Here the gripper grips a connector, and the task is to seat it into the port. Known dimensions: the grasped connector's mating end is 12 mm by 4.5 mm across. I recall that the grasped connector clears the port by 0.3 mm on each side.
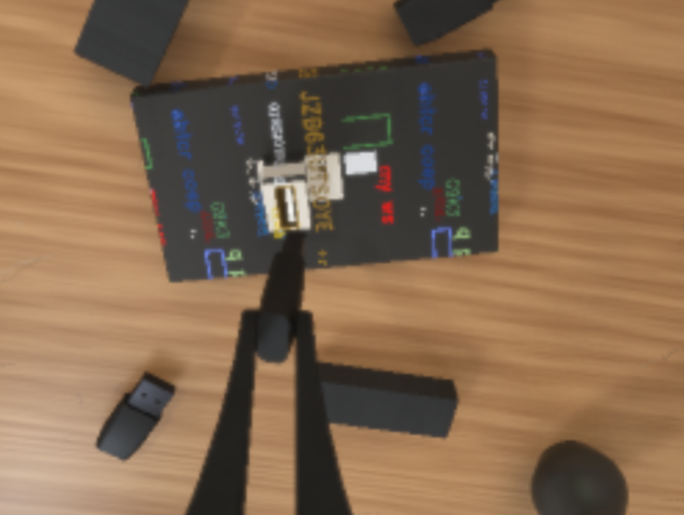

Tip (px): [295, 250]
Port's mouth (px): [286, 207]
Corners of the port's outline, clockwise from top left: [274, 187], [293, 185], [298, 226], [280, 228]
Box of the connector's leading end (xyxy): [286, 228, 305, 271]
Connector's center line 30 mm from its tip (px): [276, 324]
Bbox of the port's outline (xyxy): [274, 185, 298, 228]
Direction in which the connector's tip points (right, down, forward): [0.14, -0.42, 0.89]
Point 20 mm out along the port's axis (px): [286, 246]
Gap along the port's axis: 18 mm
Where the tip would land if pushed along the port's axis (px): [295, 215]
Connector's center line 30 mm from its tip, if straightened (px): [295, 323]
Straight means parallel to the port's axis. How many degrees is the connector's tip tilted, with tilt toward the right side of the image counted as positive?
8°
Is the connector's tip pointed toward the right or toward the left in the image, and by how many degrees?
Toward the right, 8°
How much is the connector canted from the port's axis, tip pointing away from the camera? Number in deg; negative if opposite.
-1
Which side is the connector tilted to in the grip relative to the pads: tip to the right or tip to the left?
Right
